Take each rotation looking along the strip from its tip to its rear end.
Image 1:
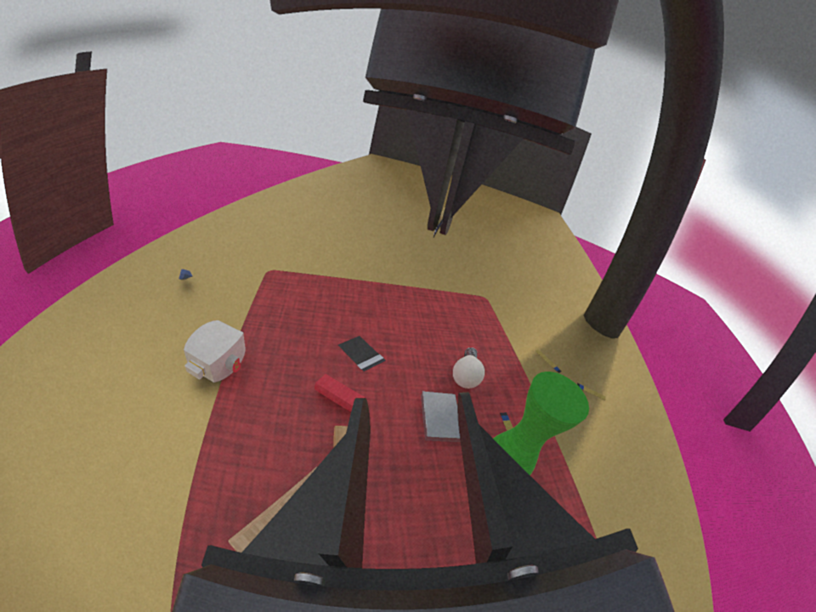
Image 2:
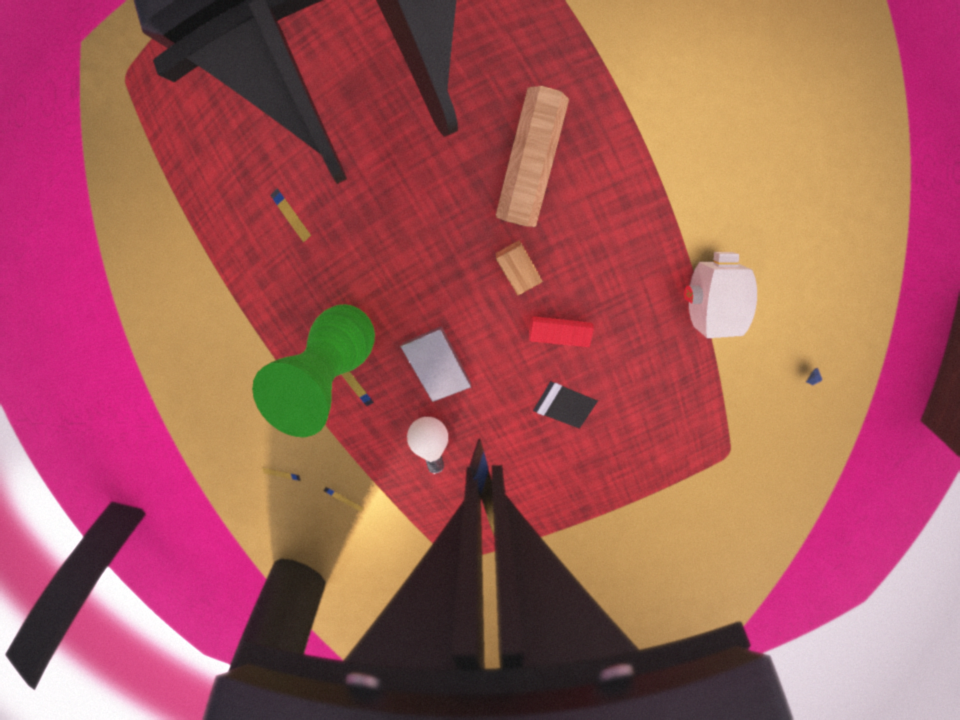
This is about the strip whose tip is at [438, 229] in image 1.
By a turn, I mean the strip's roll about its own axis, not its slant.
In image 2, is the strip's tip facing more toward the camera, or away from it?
Toward

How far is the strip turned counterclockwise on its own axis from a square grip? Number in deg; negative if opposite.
-15

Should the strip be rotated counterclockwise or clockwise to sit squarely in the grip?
Counterclockwise
